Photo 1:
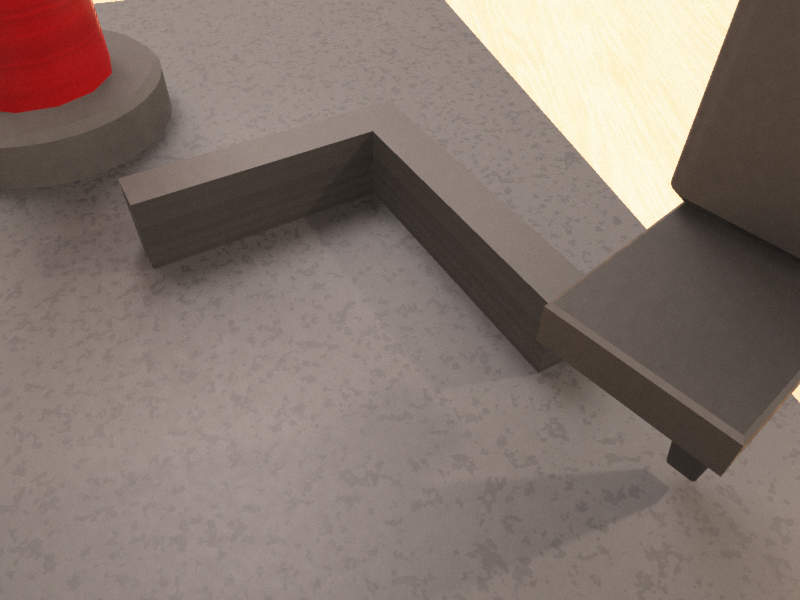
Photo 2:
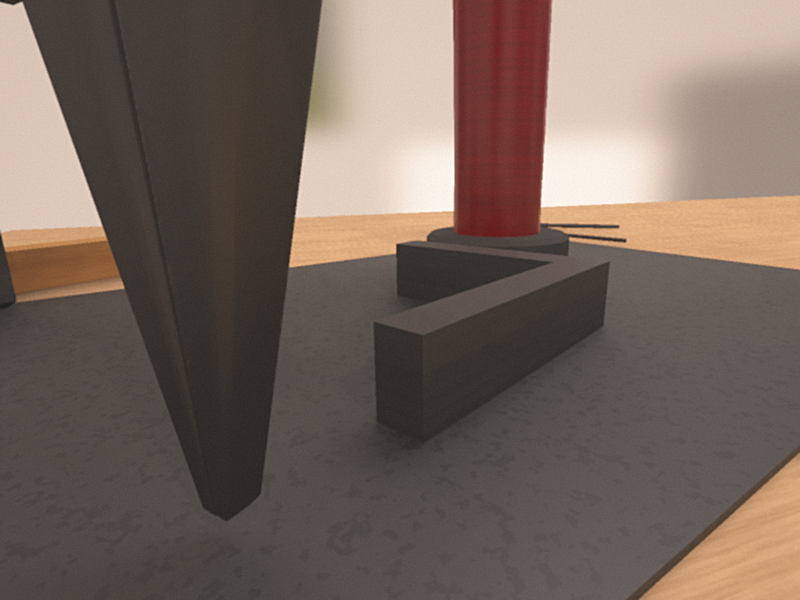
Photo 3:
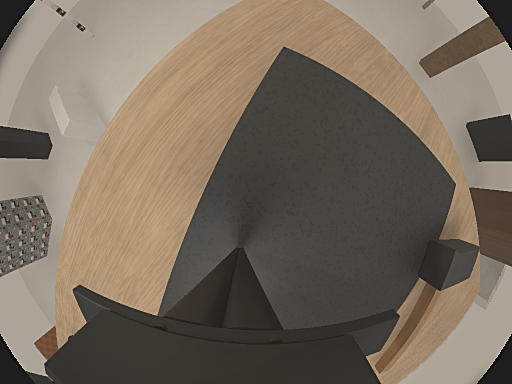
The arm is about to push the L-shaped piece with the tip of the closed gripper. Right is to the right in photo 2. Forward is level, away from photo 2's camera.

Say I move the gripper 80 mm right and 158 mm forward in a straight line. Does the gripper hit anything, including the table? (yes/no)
yes
